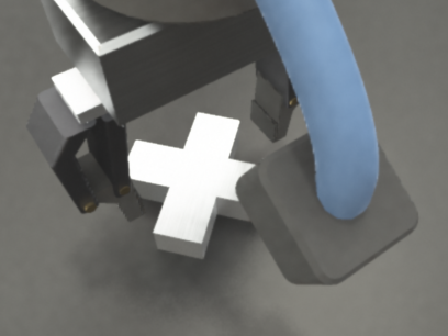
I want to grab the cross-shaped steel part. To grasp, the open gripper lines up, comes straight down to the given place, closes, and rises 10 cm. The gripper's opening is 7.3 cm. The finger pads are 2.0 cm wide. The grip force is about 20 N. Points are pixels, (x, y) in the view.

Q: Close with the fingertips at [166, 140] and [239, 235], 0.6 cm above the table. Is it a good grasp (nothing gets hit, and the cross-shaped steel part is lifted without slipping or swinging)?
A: Yes
